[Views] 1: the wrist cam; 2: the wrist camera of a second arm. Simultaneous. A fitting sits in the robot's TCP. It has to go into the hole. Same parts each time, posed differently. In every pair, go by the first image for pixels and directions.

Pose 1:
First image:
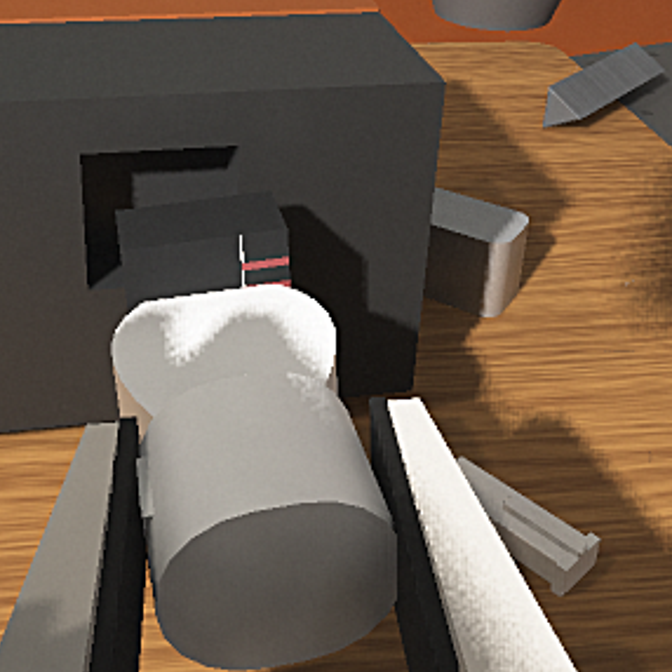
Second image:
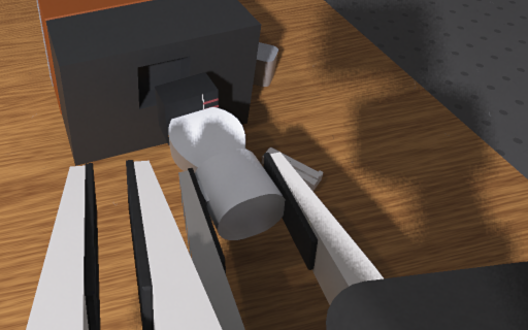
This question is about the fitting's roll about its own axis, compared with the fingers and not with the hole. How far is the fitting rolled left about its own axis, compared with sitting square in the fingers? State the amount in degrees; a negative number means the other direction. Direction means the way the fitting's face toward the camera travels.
0

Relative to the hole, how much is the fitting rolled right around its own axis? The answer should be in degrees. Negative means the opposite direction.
-4

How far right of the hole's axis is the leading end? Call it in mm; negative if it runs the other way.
5

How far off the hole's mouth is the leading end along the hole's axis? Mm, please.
9 mm

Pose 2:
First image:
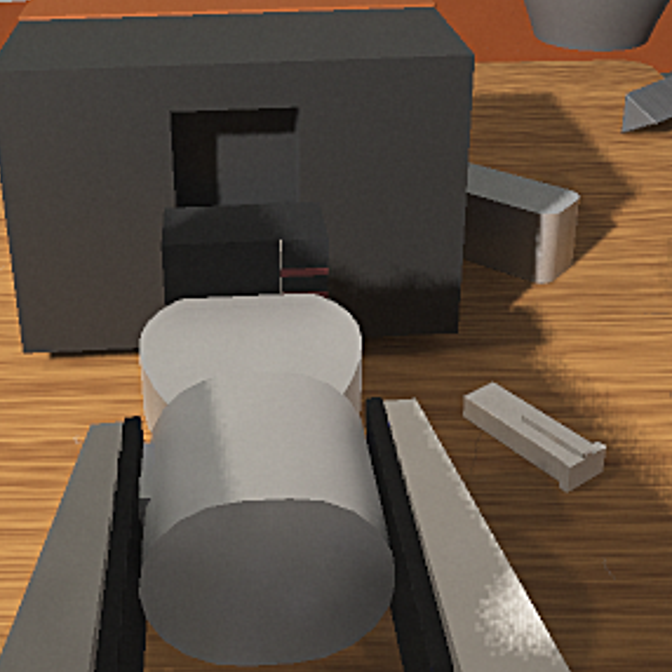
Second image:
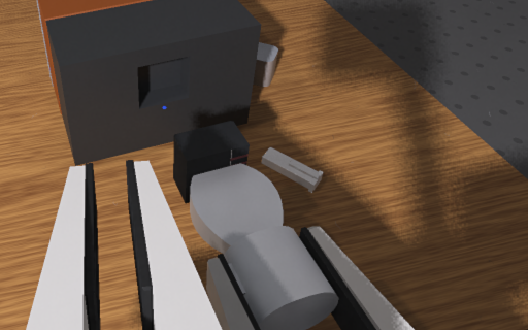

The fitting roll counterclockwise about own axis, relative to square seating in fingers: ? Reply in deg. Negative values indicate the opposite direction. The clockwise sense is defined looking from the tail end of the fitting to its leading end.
-2

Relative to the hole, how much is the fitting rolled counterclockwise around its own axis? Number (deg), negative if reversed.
0

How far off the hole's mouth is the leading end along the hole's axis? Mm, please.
46 mm

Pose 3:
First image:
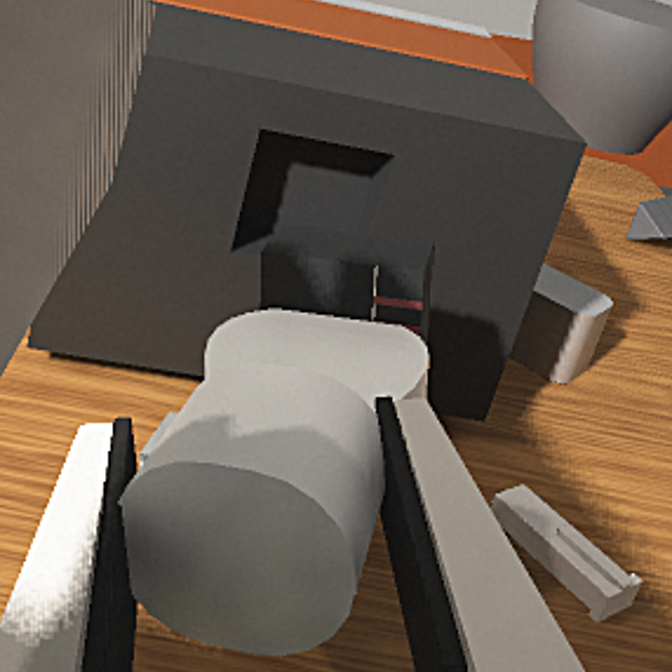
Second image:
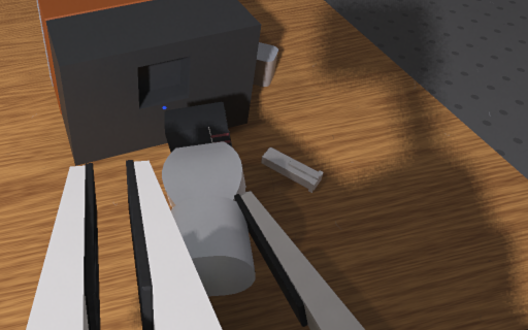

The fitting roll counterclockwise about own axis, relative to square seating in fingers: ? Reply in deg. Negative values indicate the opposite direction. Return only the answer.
-5

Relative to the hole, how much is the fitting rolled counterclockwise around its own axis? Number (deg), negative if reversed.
12

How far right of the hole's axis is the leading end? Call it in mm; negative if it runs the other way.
4

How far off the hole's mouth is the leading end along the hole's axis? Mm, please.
30 mm

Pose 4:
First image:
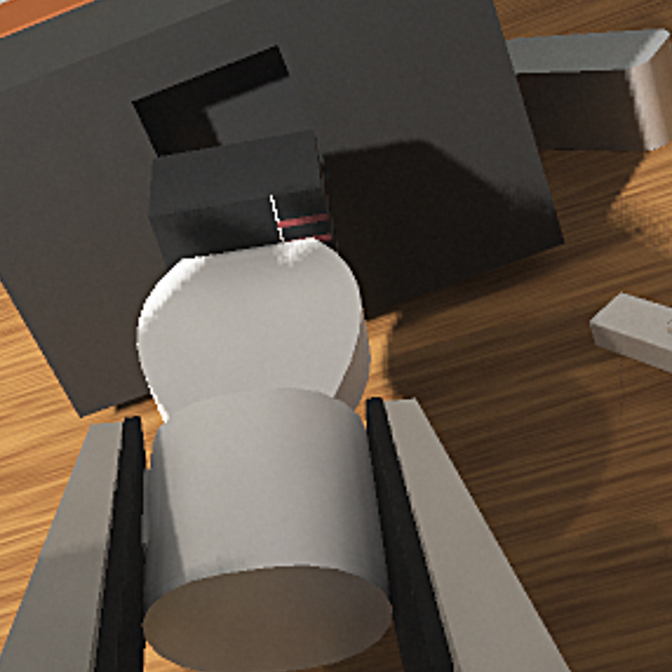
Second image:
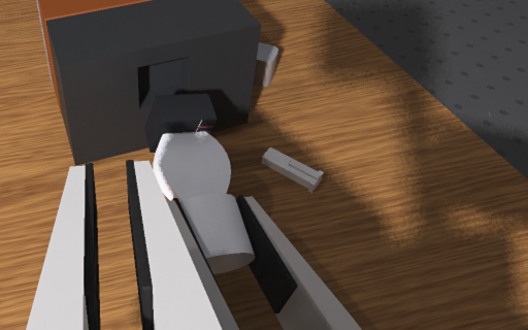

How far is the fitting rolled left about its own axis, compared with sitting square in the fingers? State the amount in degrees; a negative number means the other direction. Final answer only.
9

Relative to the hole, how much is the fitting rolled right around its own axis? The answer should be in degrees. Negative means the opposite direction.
9

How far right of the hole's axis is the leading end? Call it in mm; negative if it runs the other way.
2

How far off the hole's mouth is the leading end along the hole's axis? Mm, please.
15 mm
